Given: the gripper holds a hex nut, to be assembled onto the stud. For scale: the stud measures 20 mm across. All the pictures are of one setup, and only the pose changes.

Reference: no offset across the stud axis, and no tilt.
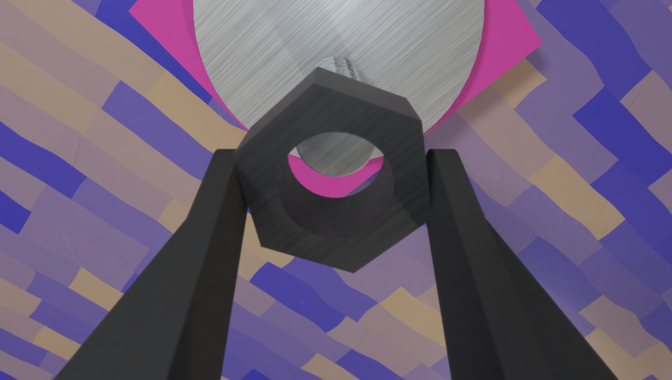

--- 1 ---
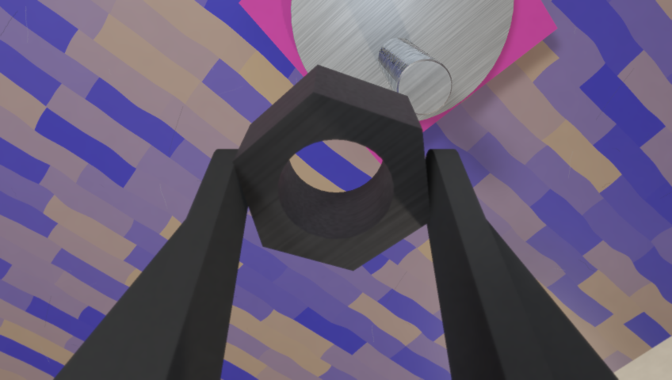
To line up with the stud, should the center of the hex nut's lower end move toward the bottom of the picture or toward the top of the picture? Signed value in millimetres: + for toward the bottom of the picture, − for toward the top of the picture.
-0.2
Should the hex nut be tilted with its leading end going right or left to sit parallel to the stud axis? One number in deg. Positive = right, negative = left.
0
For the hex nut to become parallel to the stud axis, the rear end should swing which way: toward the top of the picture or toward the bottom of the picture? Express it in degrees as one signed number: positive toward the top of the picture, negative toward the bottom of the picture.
5
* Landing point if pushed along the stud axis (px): (335, 88)

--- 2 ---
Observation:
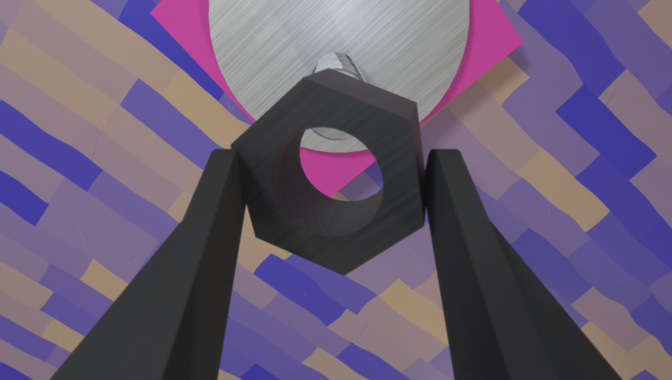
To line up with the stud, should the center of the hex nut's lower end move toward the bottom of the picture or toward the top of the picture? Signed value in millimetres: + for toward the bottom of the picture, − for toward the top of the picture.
-6.0
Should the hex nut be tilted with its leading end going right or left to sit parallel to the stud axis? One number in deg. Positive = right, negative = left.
-13
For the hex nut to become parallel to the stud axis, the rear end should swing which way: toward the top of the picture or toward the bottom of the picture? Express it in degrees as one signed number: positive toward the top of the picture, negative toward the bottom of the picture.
0
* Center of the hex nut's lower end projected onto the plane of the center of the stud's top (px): (343, 127)

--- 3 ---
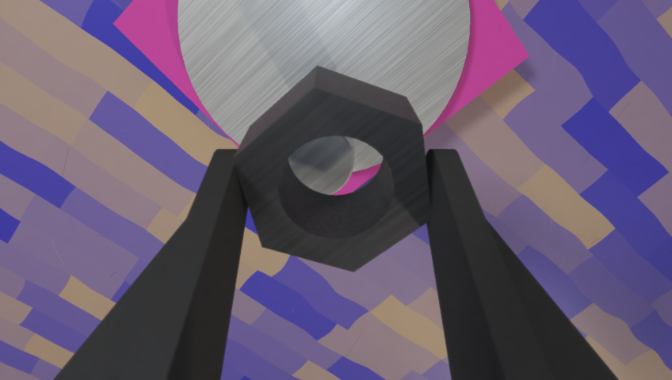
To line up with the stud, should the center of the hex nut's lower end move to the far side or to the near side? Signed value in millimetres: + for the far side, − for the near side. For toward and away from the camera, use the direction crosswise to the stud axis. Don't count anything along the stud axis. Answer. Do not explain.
5.4
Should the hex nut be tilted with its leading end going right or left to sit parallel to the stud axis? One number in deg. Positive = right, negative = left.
1
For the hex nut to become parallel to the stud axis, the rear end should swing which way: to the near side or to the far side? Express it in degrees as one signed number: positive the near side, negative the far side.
3
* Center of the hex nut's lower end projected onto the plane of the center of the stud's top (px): (335, 141)

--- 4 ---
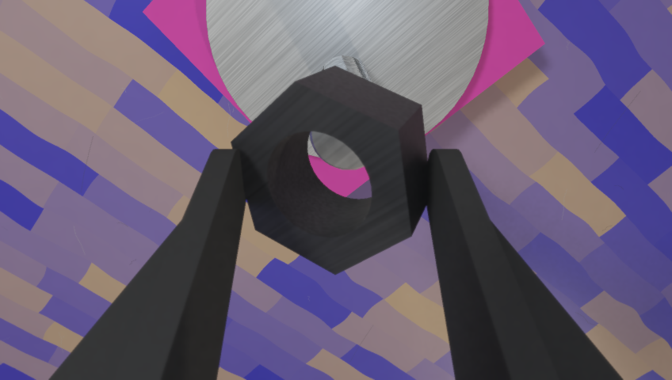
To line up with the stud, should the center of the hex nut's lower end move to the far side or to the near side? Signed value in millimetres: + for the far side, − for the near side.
0.0
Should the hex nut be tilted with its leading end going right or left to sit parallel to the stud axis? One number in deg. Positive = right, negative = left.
-23
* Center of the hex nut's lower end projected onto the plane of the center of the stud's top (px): (349, 133)

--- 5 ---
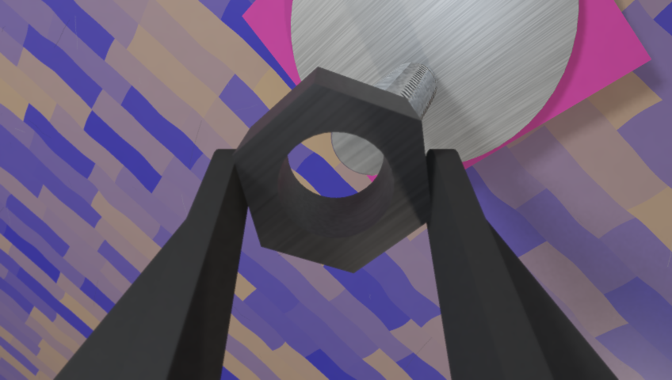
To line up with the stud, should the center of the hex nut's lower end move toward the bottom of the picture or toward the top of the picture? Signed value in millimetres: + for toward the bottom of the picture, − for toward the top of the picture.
2.8
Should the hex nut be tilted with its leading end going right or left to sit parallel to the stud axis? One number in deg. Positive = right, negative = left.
19
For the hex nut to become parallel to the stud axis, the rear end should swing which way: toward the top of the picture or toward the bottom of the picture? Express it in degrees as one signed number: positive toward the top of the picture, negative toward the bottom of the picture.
0
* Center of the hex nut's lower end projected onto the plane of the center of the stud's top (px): (360, 129)

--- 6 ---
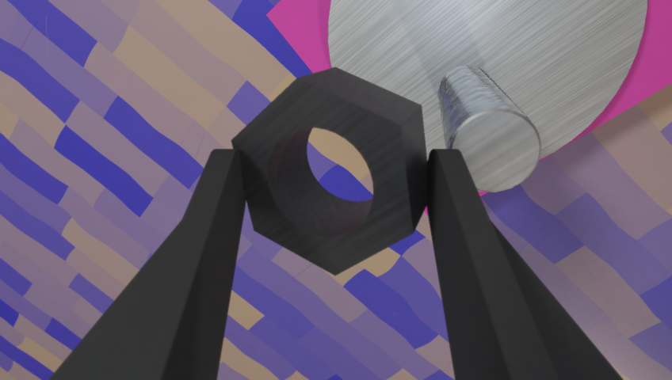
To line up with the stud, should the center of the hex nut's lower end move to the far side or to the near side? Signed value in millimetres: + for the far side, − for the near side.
3.1
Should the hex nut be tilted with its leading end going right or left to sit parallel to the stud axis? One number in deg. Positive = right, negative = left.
-11
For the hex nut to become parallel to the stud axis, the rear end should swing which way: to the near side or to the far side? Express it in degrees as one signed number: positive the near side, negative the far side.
-2
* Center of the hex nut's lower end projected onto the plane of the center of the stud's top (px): (356, 143)

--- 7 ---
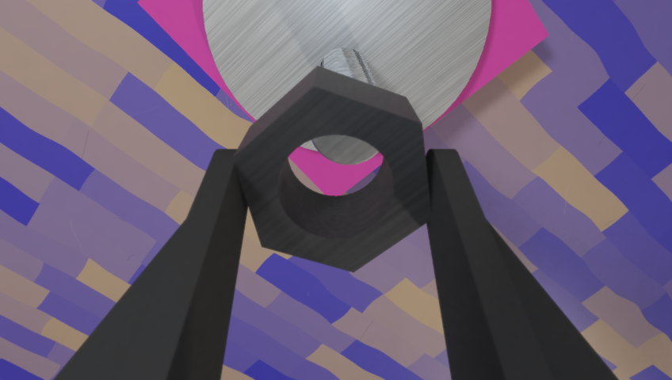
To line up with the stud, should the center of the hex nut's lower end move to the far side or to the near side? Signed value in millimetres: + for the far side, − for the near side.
-1.5
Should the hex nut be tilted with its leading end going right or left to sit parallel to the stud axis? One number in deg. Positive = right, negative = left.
0
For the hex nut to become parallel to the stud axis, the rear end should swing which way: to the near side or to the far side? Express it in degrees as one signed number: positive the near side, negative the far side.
1
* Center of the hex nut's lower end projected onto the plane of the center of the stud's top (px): (335, 135)
